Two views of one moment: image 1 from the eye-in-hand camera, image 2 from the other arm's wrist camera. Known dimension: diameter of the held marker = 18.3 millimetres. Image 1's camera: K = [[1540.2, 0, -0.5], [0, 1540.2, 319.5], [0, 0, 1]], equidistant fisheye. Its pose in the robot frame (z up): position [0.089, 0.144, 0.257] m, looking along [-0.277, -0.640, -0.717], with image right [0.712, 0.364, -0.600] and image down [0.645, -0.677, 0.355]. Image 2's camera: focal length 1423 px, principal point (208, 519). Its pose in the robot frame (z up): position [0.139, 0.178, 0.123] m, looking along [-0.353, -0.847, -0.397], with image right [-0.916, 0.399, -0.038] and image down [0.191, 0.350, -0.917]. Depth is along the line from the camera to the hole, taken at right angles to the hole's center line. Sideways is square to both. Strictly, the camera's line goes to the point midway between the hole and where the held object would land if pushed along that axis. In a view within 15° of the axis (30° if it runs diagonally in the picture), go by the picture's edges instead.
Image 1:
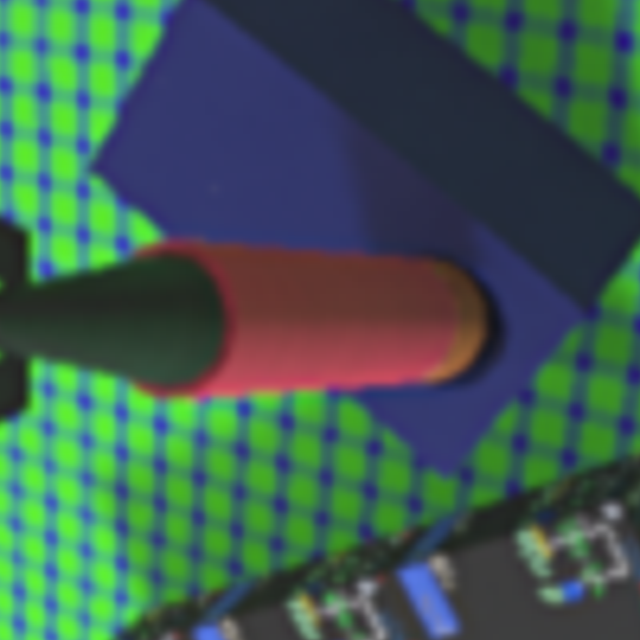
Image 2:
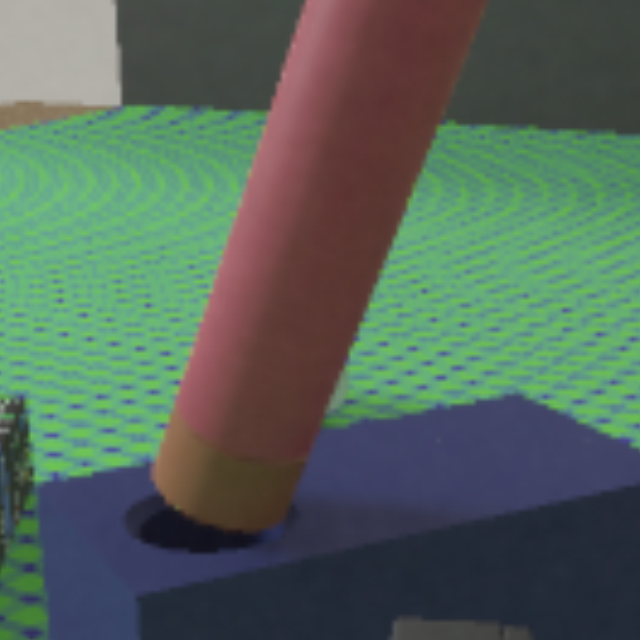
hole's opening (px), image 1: (440, 320)
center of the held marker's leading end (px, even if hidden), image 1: (431, 319)
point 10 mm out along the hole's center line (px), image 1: (415, 343)
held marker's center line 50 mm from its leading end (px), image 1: (271, 319)
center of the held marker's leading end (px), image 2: (218, 496)
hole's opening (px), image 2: (210, 516)
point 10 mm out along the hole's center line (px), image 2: (207, 444)
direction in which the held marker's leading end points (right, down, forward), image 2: [-0.29, 0.81, 0.50]
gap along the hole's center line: 3.0 mm
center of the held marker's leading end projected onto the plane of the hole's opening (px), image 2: (218, 517)
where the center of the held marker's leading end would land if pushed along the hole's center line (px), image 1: (439, 313)

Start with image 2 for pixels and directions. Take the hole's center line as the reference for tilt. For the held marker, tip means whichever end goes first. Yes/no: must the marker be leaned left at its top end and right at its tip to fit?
yes

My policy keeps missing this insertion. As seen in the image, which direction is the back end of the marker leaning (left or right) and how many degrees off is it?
Right, 19 degrees

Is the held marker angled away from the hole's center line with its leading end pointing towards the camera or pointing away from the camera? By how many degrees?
away, 9°

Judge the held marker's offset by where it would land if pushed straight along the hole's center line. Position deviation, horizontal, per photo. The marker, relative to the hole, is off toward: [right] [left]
Right
